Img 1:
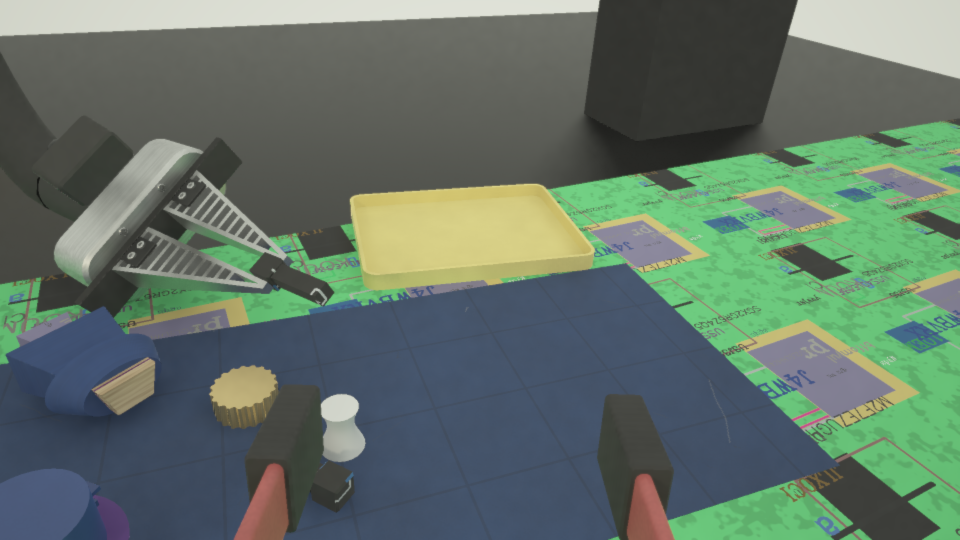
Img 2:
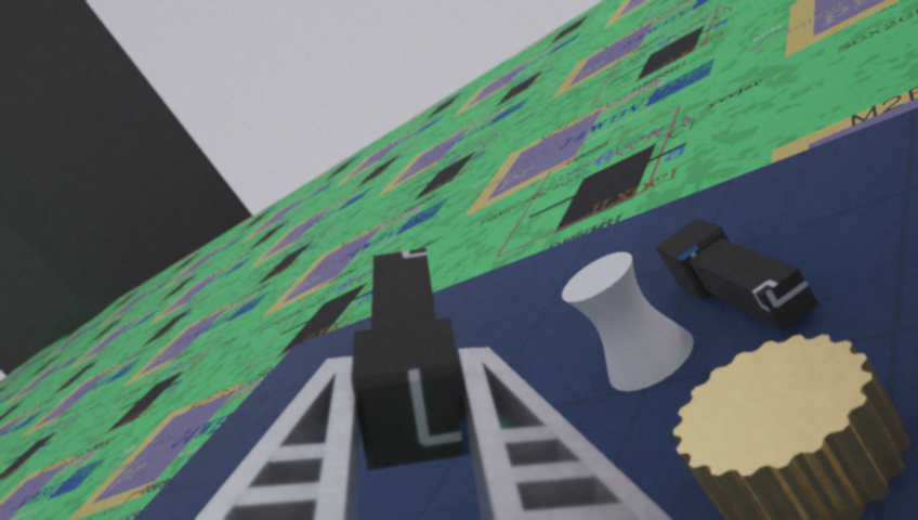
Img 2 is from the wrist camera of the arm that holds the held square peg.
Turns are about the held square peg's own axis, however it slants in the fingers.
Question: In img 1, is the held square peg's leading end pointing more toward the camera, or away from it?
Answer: toward
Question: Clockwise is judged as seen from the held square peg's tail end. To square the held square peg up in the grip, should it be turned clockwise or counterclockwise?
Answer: clockwise
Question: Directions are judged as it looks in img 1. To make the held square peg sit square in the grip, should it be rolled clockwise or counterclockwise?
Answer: counterclockwise
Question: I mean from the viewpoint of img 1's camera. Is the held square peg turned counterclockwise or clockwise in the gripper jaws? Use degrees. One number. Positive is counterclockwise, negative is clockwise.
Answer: -5
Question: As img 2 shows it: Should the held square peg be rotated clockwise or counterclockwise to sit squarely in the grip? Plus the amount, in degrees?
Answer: clockwise, 5°
